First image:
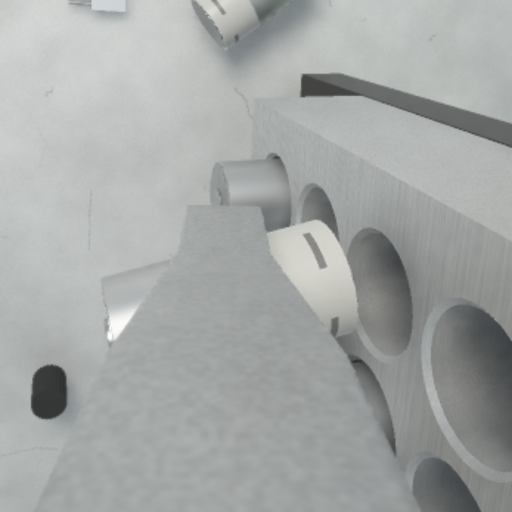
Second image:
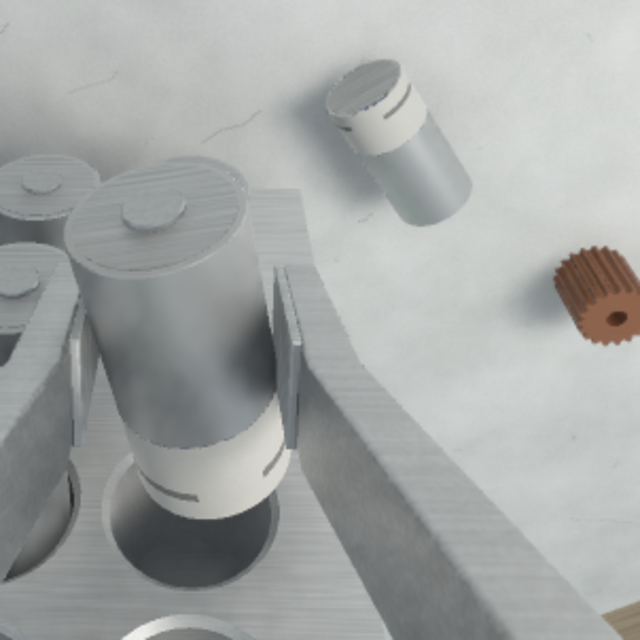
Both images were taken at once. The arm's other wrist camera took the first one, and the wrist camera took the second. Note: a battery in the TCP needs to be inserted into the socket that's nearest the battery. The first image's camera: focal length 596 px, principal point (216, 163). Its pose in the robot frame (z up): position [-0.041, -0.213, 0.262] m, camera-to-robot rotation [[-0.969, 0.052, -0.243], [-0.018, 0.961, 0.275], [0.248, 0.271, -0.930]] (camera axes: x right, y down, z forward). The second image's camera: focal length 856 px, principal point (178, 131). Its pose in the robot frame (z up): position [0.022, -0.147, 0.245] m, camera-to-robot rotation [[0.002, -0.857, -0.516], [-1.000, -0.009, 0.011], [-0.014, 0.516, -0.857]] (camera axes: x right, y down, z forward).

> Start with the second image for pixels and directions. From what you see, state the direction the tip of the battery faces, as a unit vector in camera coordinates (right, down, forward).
[0.19, 0.84, 0.51]
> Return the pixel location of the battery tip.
(213, 450)
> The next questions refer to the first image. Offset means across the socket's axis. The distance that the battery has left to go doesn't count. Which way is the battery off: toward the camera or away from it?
Away from the camera, 1.4 mm.
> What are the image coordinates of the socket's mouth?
(375, 294)
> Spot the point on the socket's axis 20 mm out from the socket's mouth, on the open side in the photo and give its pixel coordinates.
(292, 303)
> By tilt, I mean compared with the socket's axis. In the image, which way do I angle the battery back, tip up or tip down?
Tip down
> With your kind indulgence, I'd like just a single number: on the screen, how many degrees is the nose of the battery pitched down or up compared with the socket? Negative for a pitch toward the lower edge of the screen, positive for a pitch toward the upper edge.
+9°
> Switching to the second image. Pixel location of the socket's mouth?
(190, 504)
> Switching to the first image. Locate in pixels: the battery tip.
(332, 275)
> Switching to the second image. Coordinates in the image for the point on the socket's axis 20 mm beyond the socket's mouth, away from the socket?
(191, 424)
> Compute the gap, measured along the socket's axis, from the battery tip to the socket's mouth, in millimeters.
9.1
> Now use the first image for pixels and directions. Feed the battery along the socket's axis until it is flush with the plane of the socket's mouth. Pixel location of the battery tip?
(368, 271)
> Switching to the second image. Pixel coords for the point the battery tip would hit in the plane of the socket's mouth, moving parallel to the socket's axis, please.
(212, 485)
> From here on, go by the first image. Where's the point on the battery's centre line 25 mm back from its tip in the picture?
(227, 305)
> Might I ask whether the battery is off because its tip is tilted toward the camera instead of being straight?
Yes
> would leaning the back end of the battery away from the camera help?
no
